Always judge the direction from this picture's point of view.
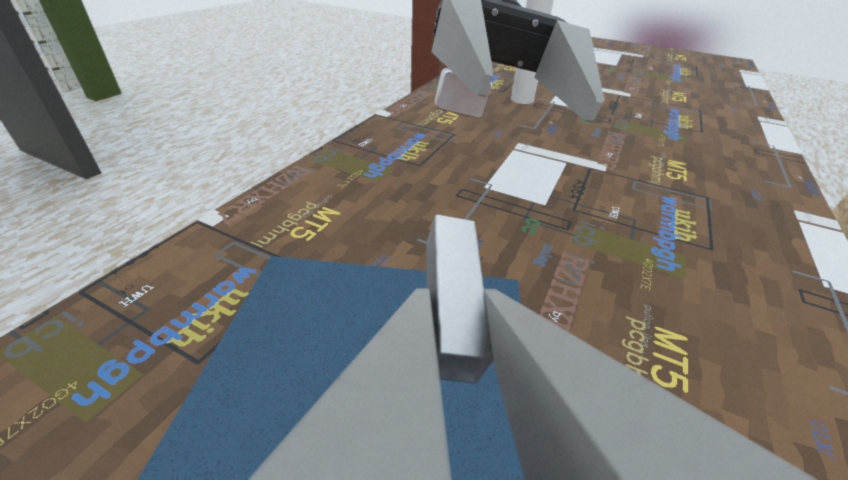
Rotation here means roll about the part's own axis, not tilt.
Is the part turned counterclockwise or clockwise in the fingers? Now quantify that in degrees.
clockwise, 12°

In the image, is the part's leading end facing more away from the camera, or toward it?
away

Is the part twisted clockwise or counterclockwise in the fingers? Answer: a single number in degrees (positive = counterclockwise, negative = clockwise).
-12
